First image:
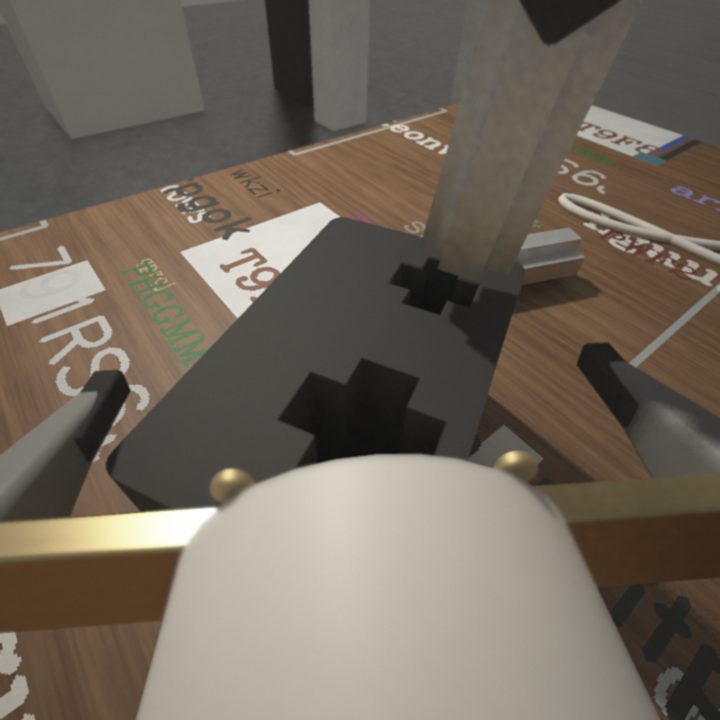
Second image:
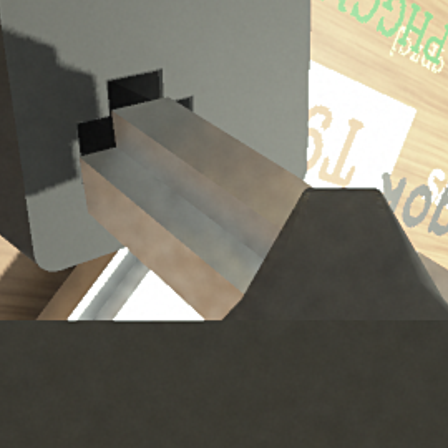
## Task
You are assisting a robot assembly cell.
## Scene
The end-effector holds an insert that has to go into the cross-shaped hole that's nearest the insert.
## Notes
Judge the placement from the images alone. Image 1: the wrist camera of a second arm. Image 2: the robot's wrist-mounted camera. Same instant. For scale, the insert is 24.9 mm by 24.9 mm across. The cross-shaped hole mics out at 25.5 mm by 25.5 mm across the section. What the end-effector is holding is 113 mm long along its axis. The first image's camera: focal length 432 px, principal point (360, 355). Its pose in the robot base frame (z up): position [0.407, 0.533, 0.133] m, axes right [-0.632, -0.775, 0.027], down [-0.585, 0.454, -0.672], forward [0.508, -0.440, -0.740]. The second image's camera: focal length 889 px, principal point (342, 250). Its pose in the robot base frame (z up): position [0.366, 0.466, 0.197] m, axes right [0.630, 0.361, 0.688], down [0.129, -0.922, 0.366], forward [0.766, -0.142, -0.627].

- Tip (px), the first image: (467, 250)
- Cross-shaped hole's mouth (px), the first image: (434, 283)
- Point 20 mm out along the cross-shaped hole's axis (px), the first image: (445, 226)
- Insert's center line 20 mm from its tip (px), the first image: (492, 183)
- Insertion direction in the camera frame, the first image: [-0.03, 0.67, 0.74]
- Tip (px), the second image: (147, 167)
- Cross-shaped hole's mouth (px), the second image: (139, 138)
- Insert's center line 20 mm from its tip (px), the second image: (201, 208)
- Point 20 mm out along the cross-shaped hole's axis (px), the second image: (197, 169)
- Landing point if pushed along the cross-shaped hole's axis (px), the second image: (106, 144)
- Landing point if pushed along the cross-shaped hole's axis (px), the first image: (457, 291)
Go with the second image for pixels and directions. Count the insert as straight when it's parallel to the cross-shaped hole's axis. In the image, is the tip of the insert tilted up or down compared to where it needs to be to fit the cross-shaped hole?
up
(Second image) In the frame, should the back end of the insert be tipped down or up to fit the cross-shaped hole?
up
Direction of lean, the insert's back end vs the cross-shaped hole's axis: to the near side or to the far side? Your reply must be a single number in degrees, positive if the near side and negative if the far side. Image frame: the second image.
+4
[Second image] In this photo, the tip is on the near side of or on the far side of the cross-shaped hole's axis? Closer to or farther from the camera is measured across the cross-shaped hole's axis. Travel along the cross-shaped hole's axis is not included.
Near side
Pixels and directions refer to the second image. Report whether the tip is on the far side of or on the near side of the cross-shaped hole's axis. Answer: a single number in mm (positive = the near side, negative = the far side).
+6
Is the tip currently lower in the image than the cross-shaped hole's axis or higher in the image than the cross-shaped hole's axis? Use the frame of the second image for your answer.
Lower
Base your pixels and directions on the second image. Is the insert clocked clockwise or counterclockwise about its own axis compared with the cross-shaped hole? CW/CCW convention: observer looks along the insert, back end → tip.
Counterclockwise
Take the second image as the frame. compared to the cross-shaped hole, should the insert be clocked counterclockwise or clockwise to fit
clockwise
